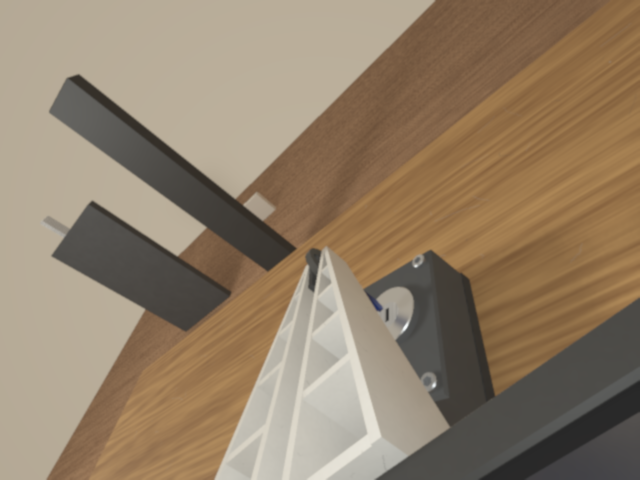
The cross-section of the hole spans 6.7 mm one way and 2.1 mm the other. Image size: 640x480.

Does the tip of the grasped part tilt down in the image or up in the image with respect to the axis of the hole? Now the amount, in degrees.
down, 2 degrees
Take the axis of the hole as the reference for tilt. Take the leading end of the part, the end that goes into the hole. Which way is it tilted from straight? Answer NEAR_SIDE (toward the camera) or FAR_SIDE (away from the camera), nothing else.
NEAR_SIDE
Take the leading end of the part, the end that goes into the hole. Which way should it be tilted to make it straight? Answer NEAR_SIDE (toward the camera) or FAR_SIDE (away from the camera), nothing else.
FAR_SIDE
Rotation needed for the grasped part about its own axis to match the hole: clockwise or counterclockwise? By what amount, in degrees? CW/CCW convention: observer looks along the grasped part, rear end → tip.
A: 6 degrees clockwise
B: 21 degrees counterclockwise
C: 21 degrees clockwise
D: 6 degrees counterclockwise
C
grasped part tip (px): (381, 309)
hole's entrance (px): (387, 314)
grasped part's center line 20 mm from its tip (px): (346, 283)
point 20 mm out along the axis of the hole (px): (352, 291)
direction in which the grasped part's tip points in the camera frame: [0.75, 0.58, 0.31]
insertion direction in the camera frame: [0.76, 0.54, 0.35]
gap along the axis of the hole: 4.1 mm
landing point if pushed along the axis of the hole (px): (388, 313)
